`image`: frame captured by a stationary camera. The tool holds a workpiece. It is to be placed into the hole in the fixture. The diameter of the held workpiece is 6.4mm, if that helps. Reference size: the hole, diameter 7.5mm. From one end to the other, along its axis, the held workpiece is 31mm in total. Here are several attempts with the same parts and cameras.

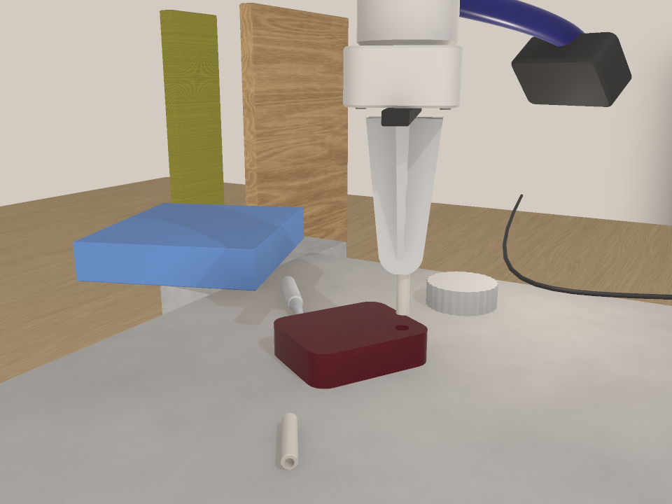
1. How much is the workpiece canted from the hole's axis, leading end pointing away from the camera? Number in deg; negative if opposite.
0

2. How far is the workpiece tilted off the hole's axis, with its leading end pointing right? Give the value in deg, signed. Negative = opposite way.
0
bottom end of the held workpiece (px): (402, 313)

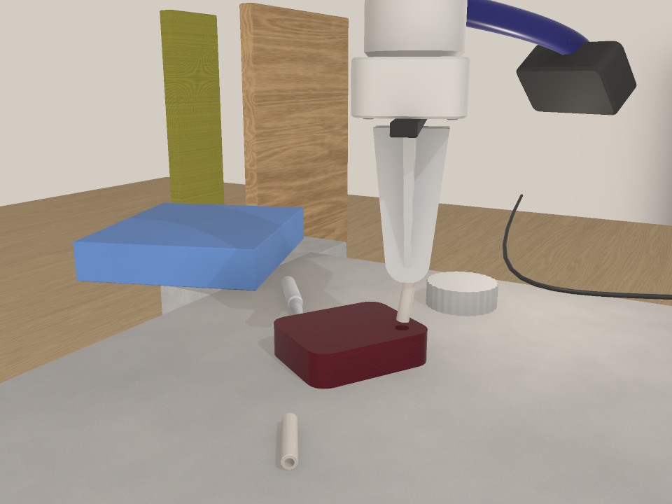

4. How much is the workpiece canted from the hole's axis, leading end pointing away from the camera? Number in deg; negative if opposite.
1

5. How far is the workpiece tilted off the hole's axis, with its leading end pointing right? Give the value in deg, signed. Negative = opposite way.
-8
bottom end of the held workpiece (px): (402, 320)

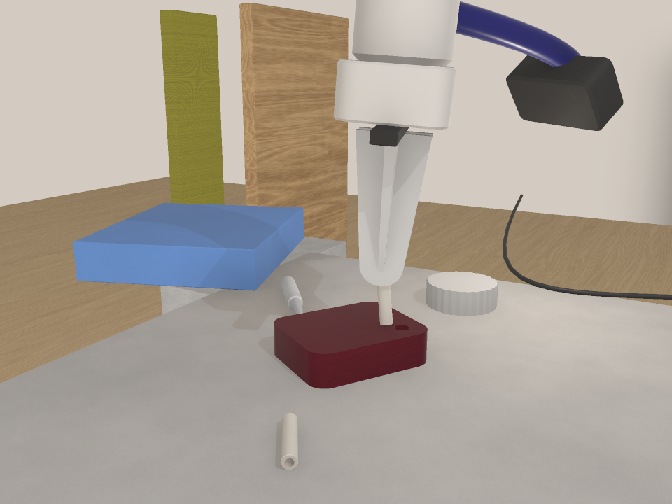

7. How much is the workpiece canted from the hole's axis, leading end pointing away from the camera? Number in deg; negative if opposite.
-2

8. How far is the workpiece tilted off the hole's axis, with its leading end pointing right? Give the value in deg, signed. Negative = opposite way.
6
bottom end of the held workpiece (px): (386, 323)

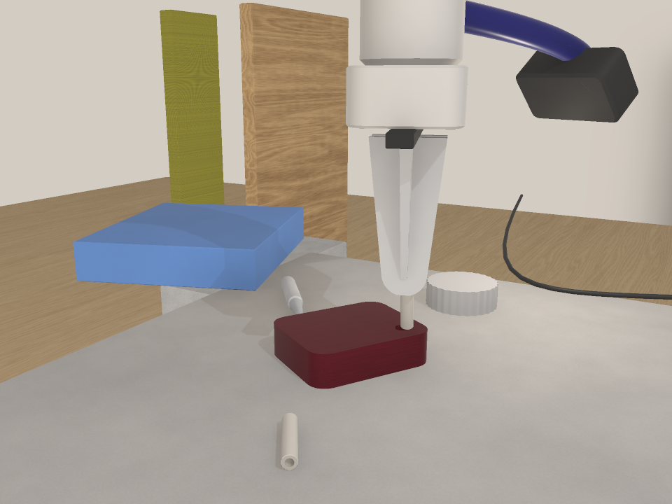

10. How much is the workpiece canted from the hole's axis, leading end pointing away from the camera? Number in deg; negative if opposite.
18

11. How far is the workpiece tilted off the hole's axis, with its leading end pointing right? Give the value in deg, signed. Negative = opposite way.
1
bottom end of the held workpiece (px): (406, 325)

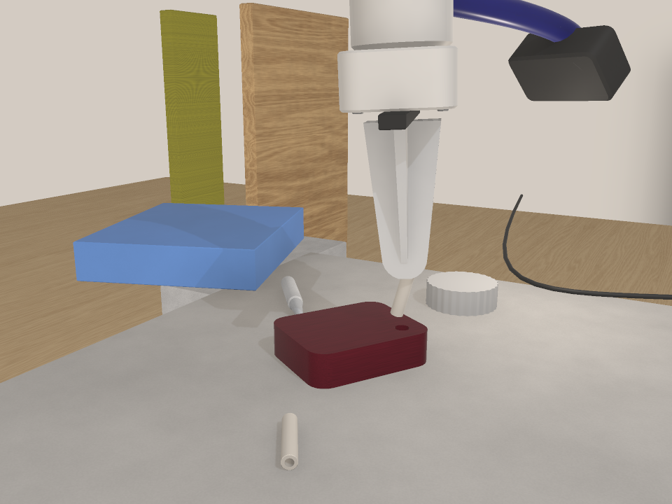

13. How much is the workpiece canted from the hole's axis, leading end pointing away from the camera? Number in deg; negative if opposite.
8

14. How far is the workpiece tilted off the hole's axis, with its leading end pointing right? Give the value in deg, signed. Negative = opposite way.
-14
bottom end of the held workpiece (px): (396, 313)

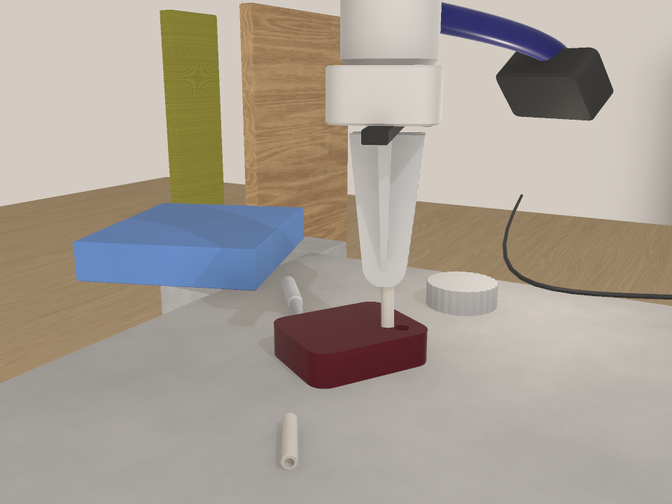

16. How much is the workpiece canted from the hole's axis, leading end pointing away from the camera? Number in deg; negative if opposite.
-8

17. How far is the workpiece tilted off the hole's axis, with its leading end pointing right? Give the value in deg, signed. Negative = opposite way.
2
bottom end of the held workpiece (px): (387, 326)
